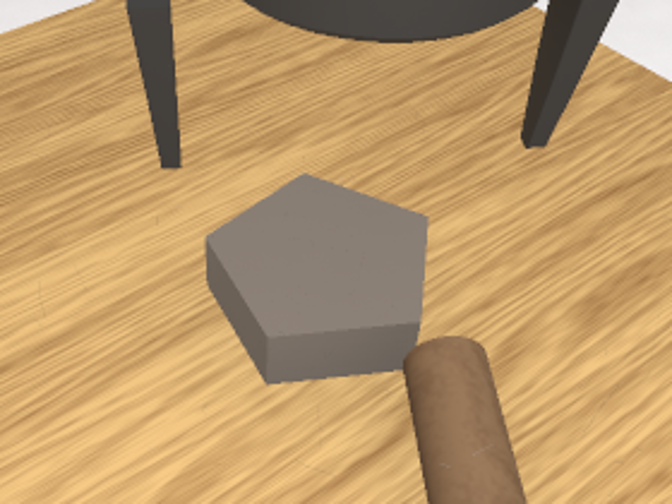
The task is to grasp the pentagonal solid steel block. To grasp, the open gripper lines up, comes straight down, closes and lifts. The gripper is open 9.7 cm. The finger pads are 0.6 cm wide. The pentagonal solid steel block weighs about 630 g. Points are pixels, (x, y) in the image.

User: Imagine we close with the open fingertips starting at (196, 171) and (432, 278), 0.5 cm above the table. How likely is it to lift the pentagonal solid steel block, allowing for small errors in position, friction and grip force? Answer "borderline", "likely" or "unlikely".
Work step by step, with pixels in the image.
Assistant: Way in: clear.
The fingers overlap it by 1.8 cm from their tips.
They meet a corner or a slope.
That's too steep for friction to hold.
Answer: unlikely
